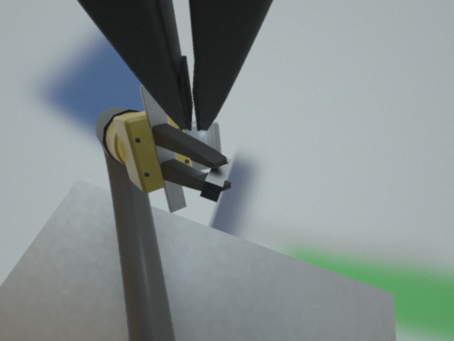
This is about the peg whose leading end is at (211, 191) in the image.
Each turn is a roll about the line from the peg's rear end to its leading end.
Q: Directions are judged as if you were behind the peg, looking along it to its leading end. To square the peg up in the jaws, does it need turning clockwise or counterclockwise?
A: clockwise

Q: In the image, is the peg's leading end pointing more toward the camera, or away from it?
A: toward

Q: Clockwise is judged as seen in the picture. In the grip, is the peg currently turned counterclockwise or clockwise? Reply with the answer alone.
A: clockwise

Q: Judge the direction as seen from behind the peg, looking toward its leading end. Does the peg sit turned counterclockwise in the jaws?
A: yes

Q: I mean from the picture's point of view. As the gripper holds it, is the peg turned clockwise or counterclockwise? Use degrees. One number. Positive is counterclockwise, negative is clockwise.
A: -27
